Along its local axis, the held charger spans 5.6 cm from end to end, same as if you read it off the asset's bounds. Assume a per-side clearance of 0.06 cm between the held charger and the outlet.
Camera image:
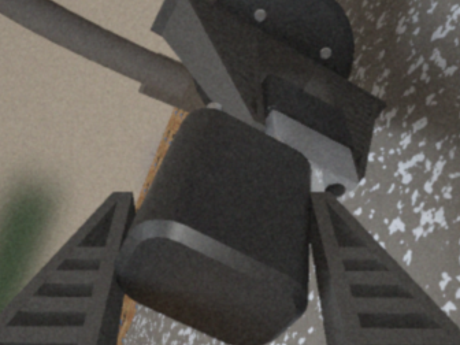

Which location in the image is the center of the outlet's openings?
(308, 178)
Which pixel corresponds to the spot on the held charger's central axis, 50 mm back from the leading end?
(212, 268)
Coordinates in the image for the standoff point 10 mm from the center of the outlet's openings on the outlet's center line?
(312, 202)
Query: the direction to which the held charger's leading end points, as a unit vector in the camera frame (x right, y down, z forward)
[0.19, -0.58, 0.79]
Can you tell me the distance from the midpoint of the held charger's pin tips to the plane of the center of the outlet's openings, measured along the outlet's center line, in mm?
1.8 mm
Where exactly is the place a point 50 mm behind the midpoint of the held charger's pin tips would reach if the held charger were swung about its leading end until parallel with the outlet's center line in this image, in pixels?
(247, 285)
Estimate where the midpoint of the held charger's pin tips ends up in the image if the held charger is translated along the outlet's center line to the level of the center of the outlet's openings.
(247, 121)
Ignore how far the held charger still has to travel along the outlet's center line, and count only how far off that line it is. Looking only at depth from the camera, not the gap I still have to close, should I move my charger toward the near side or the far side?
Toward the far side.
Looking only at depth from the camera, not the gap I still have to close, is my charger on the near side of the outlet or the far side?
It's on the near side.
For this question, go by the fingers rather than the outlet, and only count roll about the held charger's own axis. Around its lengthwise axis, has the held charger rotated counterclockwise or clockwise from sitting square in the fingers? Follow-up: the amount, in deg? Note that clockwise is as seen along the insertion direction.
clockwise, 27 degrees
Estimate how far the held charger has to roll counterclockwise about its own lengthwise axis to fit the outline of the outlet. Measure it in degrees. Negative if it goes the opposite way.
-4
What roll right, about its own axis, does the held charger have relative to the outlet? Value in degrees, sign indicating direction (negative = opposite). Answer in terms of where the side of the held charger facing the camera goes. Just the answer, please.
-4
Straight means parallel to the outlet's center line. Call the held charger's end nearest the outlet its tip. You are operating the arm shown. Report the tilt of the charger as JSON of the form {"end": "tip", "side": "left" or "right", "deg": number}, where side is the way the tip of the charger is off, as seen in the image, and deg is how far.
{"end": "tip", "side": "right", "deg": 7}
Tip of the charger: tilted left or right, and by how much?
Right by 7°
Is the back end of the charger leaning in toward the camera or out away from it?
toward
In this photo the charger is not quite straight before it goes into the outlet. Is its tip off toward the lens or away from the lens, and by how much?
Away from the lens, 5°
